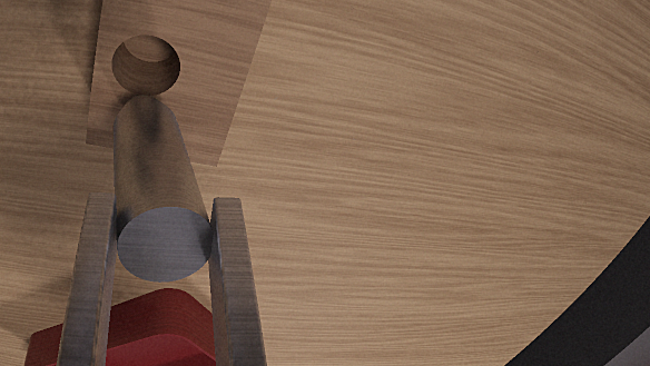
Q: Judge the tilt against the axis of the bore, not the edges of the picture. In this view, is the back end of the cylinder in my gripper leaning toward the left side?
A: No
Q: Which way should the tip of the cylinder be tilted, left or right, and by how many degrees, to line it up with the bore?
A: Right, 7 degrees
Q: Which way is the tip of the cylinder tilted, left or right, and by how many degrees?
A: Left, 7 degrees
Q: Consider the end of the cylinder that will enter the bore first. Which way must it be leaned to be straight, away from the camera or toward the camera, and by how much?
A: Toward the camera, 11°
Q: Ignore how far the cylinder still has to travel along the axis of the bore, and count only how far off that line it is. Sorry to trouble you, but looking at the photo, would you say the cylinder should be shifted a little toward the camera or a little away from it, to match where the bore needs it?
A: toward
